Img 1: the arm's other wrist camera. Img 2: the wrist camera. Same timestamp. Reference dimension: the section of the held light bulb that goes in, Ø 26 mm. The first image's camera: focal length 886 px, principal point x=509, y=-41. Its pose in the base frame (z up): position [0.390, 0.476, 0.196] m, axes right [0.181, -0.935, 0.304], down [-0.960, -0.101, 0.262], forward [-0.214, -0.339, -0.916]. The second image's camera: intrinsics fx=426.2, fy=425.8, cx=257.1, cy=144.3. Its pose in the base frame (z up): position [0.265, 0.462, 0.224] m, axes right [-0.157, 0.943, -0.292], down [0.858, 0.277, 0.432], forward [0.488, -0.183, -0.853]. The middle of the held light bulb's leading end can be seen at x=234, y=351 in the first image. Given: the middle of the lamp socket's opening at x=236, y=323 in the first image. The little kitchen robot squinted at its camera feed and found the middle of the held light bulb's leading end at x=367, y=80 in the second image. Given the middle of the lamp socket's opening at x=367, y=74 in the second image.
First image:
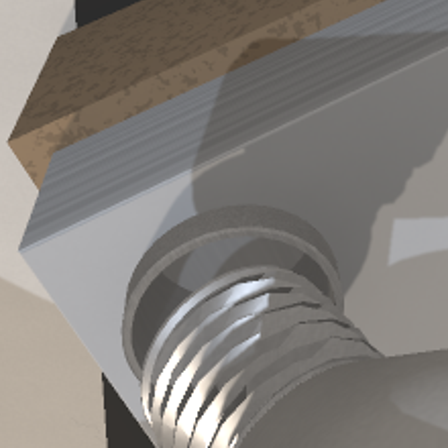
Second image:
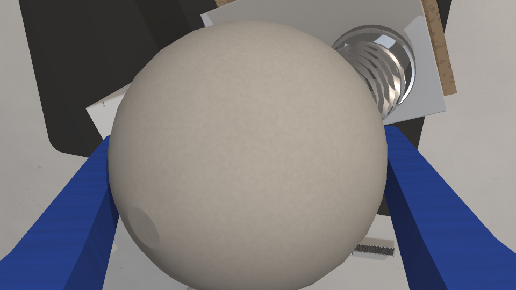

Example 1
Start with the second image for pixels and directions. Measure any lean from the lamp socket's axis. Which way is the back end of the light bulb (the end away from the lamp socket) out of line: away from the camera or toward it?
Away from the camera
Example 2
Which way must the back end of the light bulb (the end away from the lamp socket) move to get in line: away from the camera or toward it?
Toward it
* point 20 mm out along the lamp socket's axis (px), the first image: x=240, y=430
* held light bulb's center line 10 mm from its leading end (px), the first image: x=266, y=393
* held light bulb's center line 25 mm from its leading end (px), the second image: x=328, y=106
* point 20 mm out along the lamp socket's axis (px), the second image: x=362, y=94
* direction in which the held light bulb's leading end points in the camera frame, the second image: [0.61, -0.39, 0.68]
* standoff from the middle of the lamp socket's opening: 5.8 mm
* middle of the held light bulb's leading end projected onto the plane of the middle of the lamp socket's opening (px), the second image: x=369, y=74
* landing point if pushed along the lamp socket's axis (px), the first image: x=234, y=324
